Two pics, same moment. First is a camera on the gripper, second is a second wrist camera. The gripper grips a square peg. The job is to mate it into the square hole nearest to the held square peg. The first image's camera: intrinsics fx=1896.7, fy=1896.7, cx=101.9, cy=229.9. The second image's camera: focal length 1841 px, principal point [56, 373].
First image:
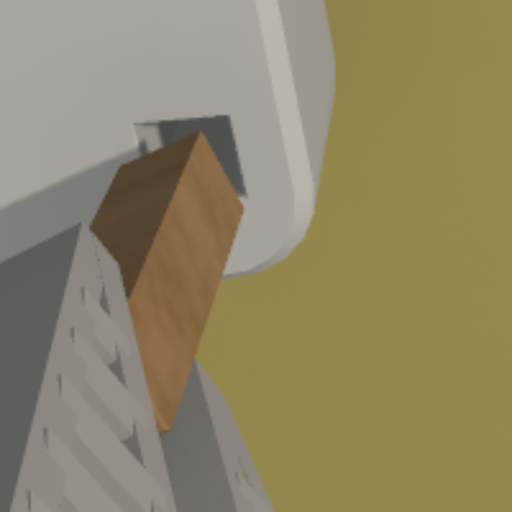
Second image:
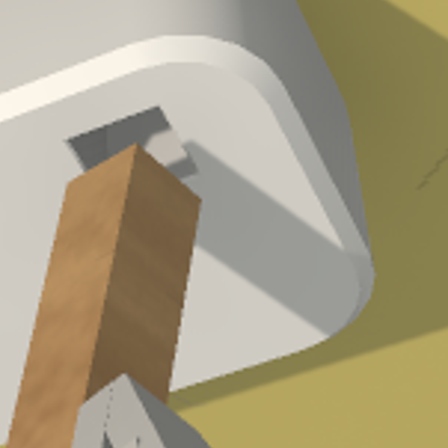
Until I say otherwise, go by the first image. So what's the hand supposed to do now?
Swing the square peg's tail end 3° right and 10° away from the camera, pivoting on its tip. Roll it 19° clockwise, as seen from its tail end. Then push it straight in.
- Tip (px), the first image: [182, 186]
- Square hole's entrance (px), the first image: [189, 162]
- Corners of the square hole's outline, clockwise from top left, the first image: [133, 125], [227, 117], [244, 197], [153, 205]
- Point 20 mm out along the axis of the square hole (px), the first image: [147, 312]
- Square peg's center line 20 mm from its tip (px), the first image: [135, 298]
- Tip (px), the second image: [134, 188]
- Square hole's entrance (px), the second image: [133, 158]
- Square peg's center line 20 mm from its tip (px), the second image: [94, 390]
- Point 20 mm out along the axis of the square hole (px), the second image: [142, 346]
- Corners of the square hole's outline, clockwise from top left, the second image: [67, 141], [158, 107], [198, 174], [109, 206]
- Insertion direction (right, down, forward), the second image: [0.00, -0.75, 0.66]
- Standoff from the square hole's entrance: 3.5 mm
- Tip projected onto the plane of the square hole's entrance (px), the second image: [133, 158]
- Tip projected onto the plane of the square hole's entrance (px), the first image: [189, 162]
